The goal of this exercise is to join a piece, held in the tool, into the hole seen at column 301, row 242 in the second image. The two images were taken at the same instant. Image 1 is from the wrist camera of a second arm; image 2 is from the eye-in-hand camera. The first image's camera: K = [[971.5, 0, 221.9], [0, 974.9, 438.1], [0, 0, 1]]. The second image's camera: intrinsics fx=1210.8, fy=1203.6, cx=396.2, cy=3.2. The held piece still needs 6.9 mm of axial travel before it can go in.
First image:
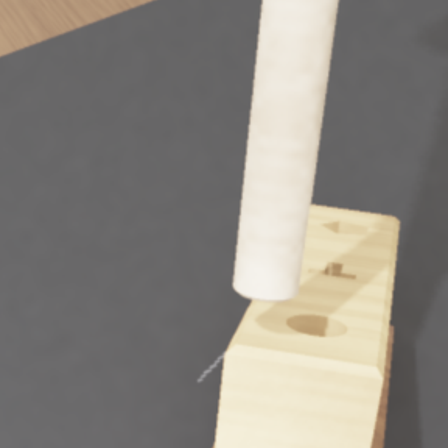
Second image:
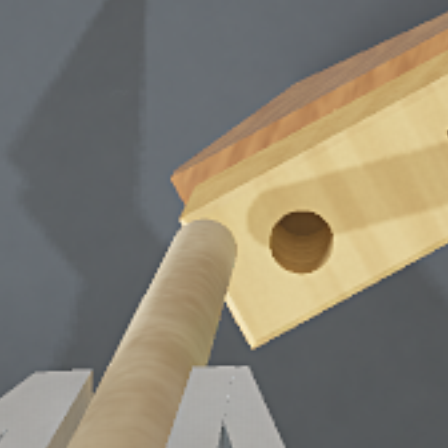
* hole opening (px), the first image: [316, 325]
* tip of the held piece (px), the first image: [265, 292]
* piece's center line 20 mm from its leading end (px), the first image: [285, 126]
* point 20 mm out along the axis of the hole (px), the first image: [339, 177]
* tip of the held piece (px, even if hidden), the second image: [204, 250]
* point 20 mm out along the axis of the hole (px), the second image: [299, 284]
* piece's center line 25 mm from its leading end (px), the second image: [181, 309]
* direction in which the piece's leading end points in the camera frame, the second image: [-0.06, -0.04, 1.00]
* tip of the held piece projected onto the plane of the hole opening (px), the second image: [209, 237]
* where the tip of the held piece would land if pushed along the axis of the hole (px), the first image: [259, 343]
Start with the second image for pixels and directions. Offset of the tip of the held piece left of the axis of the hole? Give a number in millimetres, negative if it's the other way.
+12.0
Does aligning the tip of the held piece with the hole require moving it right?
yes
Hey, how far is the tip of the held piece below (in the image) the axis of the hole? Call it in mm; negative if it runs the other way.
-0.9
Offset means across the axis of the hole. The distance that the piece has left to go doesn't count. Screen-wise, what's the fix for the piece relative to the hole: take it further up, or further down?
Take it further down on the screen.
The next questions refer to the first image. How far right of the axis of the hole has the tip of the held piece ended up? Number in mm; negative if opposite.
-7.2
